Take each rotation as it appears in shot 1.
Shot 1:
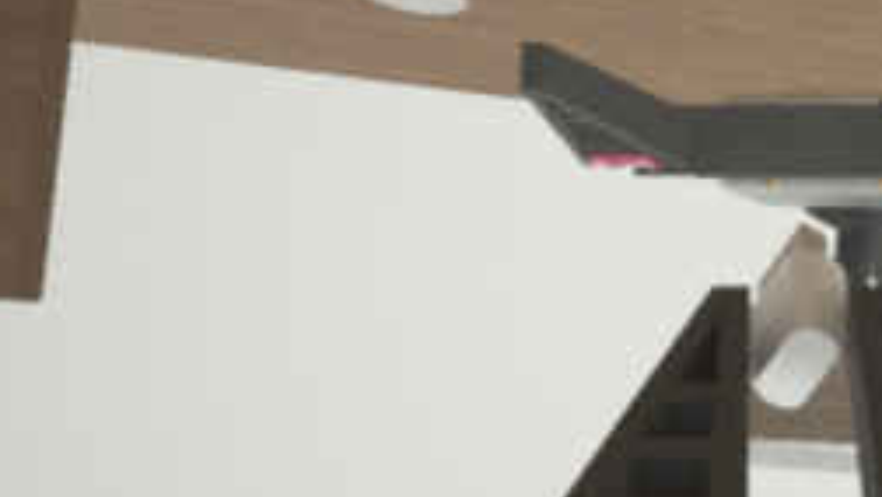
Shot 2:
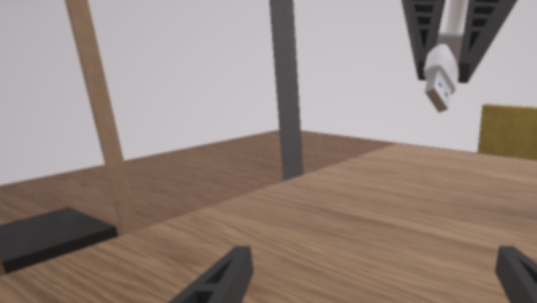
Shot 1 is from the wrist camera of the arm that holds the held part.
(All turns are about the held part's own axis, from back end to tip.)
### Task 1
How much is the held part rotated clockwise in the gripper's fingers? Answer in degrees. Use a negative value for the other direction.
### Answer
+32

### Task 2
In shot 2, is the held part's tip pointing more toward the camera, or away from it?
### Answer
Toward

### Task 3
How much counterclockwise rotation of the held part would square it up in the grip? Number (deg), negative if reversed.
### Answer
+32
